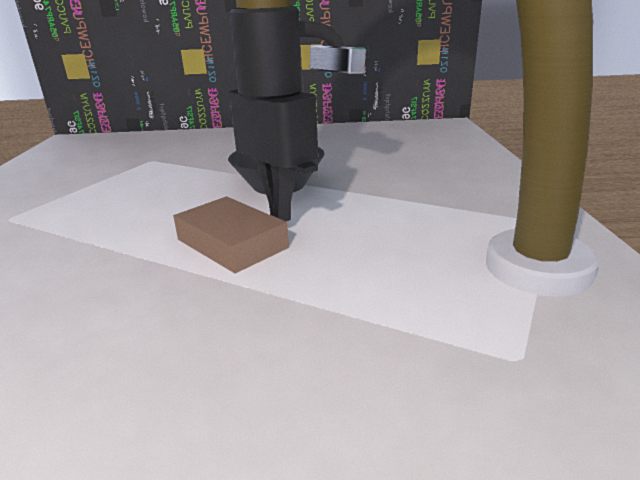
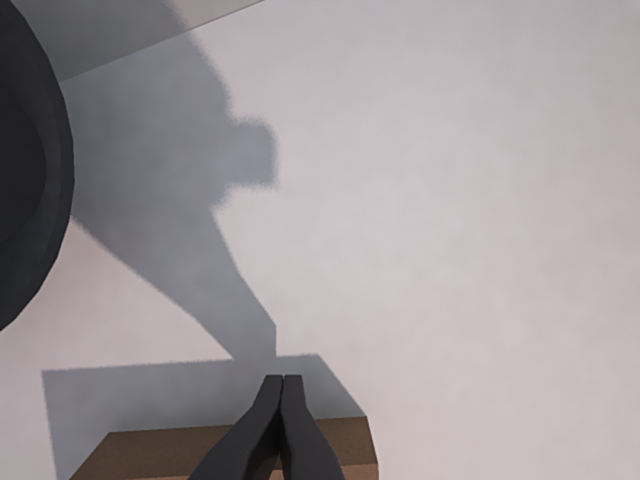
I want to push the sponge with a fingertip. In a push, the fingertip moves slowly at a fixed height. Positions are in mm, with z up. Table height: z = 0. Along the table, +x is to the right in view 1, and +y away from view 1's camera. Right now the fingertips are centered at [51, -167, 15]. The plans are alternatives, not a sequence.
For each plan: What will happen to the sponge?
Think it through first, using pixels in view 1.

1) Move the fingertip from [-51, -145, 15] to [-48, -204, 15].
Center of mass: [230, 231]
Path: [191, 215] to [179, 239]
Looking along the push, its line passes 49 mm right of the center of mass.
Pushing on the right turns it counterclockwise.
Answer: It slides, and turns counterclockwise by about 30° (seen from above).

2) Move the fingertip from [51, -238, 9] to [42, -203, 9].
Center of mass: [230, 231]
Path: [276, 257] to [270, 240]
Looking along the push, its line passes 37 mm right of the center of mass.
Pushing on the right turns it counterclockwise.
Answer: It slides, and turns counterclockwise by about 10° (seen from above).
